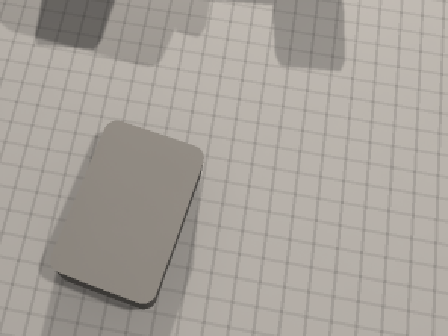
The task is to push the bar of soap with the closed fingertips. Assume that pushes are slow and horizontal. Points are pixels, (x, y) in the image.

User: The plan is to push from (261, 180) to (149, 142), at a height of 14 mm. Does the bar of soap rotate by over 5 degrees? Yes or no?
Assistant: Yes
